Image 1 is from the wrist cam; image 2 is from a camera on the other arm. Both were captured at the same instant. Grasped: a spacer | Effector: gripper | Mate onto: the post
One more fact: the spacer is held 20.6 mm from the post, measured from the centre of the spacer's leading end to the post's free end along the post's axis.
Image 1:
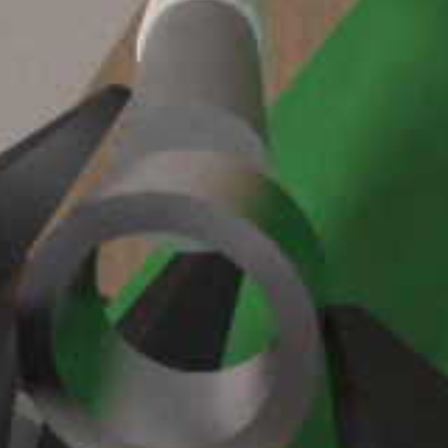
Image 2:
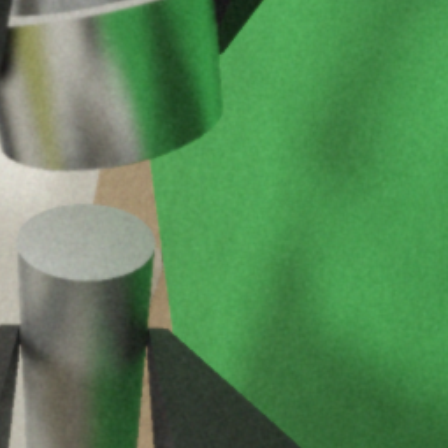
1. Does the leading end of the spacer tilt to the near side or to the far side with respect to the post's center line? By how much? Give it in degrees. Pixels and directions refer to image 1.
far side, 8°
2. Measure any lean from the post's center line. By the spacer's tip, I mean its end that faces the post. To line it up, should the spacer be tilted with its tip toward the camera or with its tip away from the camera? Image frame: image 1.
Tilt it 8° with its tip toward the camera.
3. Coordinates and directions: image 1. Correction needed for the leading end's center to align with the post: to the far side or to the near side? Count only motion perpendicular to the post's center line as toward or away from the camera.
near side
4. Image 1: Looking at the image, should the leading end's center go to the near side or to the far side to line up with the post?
near side
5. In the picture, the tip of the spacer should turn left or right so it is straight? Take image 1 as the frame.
left
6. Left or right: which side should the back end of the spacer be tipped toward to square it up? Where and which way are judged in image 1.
Right
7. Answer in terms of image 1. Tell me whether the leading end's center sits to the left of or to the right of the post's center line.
right
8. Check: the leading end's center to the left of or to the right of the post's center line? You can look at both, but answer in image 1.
right
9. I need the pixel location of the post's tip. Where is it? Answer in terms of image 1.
[189, 178]
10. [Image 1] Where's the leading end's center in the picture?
[191, 279]
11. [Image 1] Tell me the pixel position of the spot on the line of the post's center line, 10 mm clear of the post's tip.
[186, 211]
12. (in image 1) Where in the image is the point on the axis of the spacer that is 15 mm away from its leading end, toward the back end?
[166, 333]
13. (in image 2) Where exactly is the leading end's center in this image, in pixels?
[108, 122]
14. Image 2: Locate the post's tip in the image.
[85, 238]
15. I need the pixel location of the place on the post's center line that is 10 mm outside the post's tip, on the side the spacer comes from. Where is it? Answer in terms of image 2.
[86, 182]
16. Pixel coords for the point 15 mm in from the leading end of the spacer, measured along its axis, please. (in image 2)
[90, 12]
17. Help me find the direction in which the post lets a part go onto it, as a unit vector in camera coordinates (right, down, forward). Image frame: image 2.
[-0.01, 0.86, 0.50]
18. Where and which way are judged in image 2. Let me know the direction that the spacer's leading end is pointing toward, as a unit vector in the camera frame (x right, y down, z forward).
[0.18, 0.87, 0.45]
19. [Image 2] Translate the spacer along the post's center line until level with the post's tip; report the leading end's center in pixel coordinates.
[103, 247]
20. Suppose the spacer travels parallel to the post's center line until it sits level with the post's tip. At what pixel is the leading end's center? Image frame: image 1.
[197, 203]
